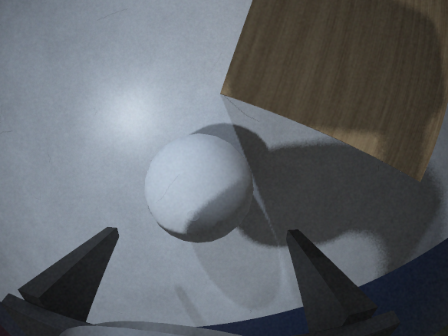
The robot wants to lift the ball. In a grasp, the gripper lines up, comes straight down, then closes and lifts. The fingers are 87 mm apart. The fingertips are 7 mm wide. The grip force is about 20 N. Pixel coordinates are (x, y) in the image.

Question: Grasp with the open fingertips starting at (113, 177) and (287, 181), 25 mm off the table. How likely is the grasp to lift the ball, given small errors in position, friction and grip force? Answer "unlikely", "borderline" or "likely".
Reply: likely
